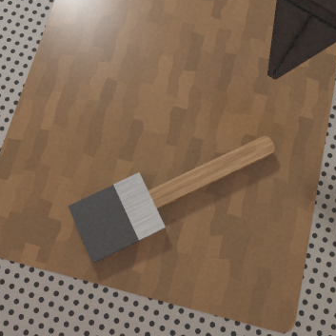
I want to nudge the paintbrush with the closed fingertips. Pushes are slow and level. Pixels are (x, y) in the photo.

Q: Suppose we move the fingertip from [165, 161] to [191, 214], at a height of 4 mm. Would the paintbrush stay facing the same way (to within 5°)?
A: No
